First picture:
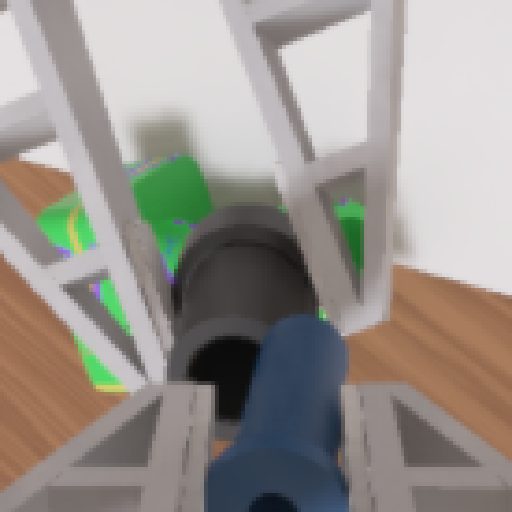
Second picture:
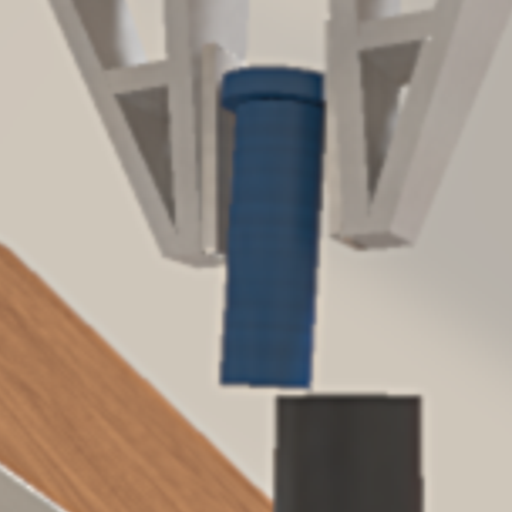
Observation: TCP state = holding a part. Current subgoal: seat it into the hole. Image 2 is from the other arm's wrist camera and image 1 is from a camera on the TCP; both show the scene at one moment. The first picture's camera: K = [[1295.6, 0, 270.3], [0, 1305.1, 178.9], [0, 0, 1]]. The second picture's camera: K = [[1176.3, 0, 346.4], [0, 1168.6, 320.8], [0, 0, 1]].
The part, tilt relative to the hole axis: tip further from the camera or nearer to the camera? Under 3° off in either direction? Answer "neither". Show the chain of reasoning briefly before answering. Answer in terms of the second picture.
Tip at (265,388)
20 mm back along its center line: (281,125)
If it were straight, that would be at (267,127)
The difference has a component of 2.7 px nearer to the camera
At about 3.49 px/mm, that's 2.7 / 3.49 = 0.8 mm
Its back end leans asin(0.8 / 20) = 2° that way, so its tip points further from the camera
Final answer: neither

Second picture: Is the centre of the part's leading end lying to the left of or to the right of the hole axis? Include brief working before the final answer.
Tip at (265,388), hole at (348,396)
Gap along the axis ≈ 0.6 mm
Pushed straight in, it lands at (265,396)
Its miss has a component of 83.5 px to the left
Scale that way ≈ 13.4 px/mm
Offset = 83.5 / 13.4 = 6.2 mm
Final answer: Left

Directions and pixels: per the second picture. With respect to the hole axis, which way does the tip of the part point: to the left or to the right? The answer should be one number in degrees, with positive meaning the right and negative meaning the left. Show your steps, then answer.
Tip at (265,388)
20 mm back along its center line: (281,125)
If it were straight, that would be at (267,127)
The difference has a component of 14.2 px to the right
At about 13.16 px/mm, that's 14.2 / 13.16 = 1.1 mm
Its back end leans asin(1.1 / 20) = 3° that way, so its tip points to the left
Final answer: -3

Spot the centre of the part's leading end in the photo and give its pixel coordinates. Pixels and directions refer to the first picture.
(305,355)

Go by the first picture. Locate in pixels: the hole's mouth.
(234,380)

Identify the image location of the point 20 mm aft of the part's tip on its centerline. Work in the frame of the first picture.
(278,488)

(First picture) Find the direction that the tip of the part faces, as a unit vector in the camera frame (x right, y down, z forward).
[0.11, -0.30, 0.95]

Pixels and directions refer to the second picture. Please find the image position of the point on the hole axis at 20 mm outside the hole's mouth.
(348,136)

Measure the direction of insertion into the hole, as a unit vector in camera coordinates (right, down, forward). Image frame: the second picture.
[0.00, 0.99, -0.10]

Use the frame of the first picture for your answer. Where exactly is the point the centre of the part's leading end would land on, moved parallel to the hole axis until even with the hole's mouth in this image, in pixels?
(305,352)
